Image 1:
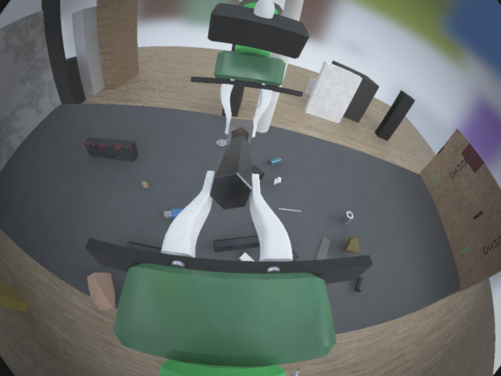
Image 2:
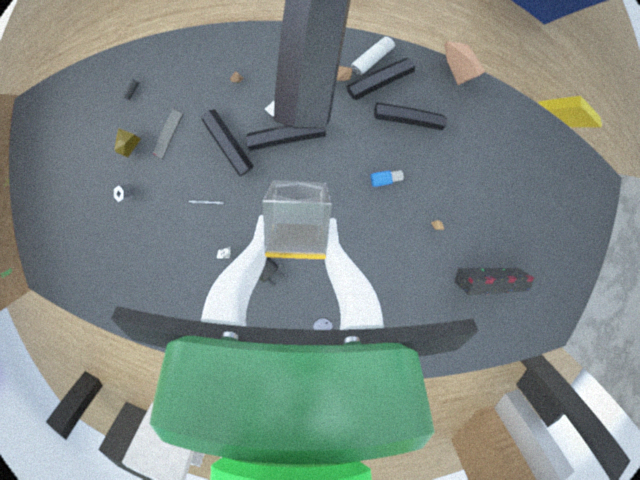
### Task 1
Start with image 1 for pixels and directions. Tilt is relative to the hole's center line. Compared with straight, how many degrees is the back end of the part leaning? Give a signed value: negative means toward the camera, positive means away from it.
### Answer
-15°

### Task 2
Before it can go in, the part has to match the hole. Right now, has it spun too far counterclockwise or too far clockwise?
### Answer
clockwise

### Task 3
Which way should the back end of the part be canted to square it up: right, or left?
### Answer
It should be canted right.

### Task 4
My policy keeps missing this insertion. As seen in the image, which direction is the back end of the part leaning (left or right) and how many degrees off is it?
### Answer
Left, 2 degrees

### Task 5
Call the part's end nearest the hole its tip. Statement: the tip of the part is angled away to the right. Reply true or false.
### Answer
true

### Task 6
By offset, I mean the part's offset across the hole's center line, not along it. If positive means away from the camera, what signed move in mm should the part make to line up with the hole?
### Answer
+4.4 mm
